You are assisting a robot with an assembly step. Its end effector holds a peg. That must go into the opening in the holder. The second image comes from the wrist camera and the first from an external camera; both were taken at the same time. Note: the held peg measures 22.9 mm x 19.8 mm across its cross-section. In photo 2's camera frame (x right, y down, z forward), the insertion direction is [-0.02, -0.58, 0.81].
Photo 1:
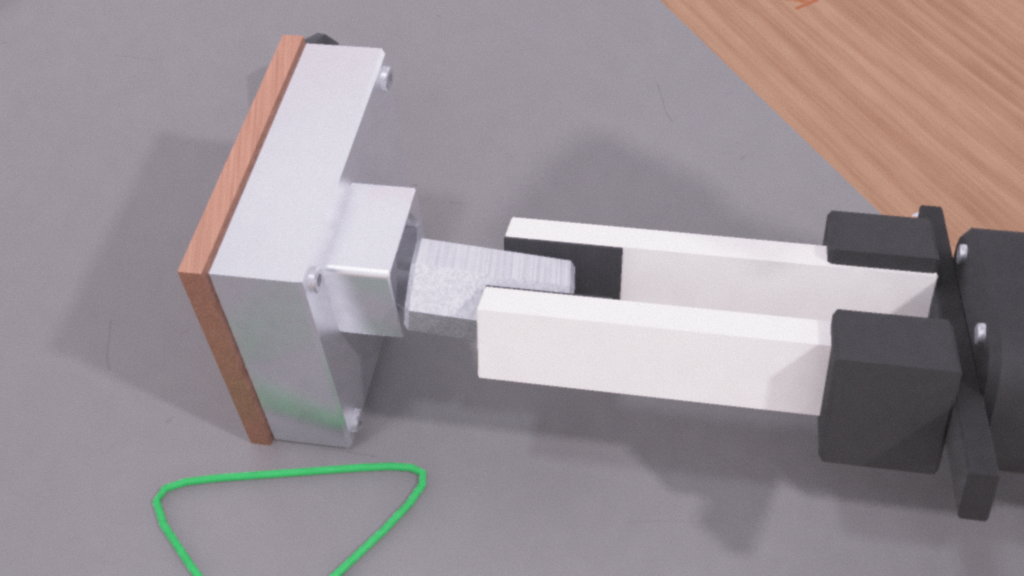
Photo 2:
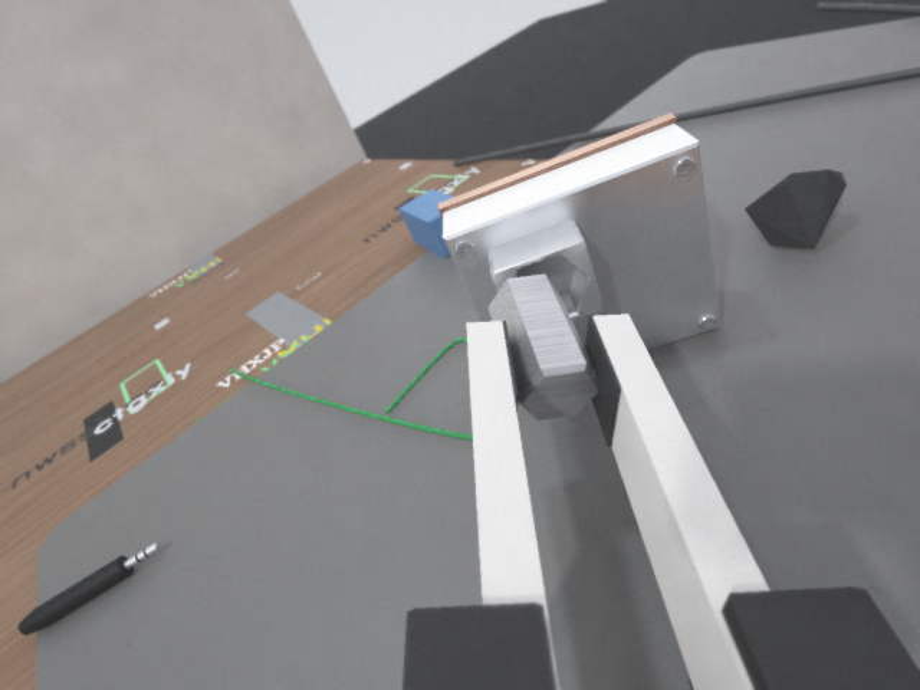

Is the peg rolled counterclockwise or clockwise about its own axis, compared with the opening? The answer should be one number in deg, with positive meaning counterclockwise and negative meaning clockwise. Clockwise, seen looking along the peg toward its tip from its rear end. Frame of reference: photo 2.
-19
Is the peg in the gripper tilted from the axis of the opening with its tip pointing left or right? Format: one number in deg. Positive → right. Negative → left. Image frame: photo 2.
-5
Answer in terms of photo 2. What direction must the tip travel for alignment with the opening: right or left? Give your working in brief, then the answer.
Tip at (523, 299), opening at (548, 292)
Gap along the axis ≈ 2.1 mm
Pushed straight in, it lands at (522, 296)
Its miss has a component of 25.6 px left
Scale that way ≈ 3.26 px/mm
Offset = 25.6 / 3.26 = 7.9 mm
So: right
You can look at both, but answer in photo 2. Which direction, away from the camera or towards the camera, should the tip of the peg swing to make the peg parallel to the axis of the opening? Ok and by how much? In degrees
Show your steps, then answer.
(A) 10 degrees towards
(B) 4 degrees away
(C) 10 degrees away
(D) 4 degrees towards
If it were straight, the peg would be seen about 32° from end-on
It's seen about 42° from end-on
Its rear end leans 42 - 32 = 10° away from the camera, so its tip points towards the camera
So: C
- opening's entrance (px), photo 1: (409, 263)
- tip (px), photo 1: (410, 283)
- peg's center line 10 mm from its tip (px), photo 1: (450, 289)
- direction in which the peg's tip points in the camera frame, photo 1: [-0.99, -0.15, -0.03]
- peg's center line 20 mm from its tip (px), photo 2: (541, 344)
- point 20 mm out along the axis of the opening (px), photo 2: (559, 328)
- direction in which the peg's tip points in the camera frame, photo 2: [-0.16, -0.69, 0.71]
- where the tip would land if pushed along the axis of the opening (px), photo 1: (401, 282)
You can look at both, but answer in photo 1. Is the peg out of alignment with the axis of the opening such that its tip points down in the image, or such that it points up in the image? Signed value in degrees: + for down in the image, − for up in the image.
-3
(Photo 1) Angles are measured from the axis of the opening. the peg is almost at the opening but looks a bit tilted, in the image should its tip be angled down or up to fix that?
its tip should be angled down.
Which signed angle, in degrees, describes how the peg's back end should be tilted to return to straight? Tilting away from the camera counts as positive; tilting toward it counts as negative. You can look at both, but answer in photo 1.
-11°
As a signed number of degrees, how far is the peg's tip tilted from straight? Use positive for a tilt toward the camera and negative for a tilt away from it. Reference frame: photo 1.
+11°
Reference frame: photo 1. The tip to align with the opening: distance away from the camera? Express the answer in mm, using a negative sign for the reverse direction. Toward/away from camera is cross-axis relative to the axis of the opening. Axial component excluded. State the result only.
+6.1
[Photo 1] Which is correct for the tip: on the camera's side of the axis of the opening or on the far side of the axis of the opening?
camera's side
